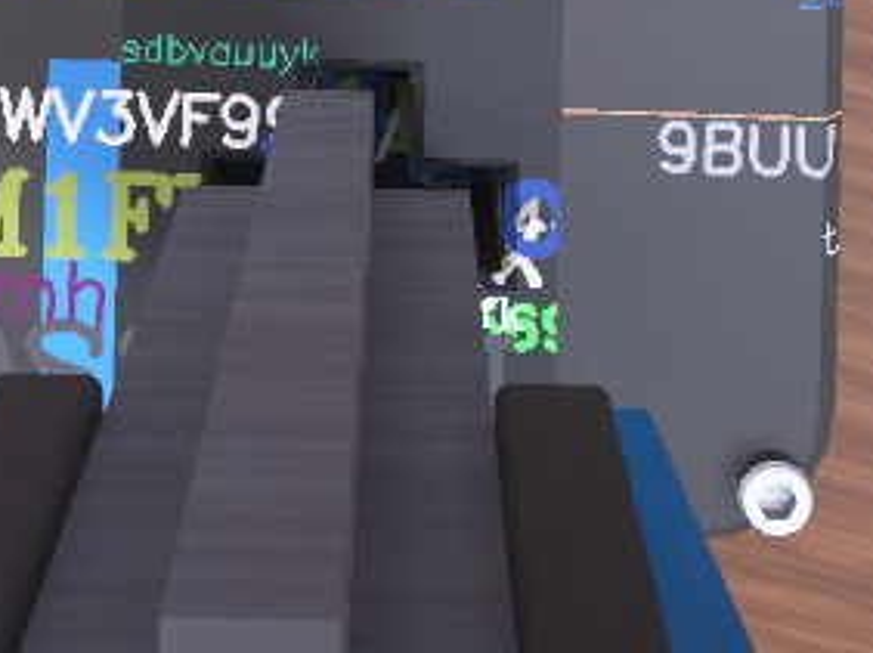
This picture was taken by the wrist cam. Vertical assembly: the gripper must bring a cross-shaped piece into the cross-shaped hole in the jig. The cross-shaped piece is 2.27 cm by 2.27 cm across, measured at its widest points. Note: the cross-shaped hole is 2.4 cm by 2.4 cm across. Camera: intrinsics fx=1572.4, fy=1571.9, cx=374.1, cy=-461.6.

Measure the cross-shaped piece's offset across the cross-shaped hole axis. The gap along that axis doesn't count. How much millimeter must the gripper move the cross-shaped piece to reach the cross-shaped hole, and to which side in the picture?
2 mm to the right
